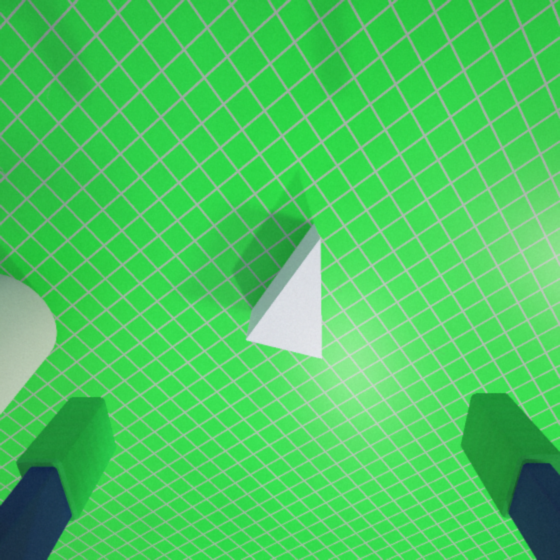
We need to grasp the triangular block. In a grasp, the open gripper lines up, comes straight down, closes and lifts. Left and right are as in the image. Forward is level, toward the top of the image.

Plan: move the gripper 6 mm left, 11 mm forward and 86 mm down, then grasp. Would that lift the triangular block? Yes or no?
Yes

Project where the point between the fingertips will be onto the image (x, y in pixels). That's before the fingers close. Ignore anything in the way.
(271, 267)
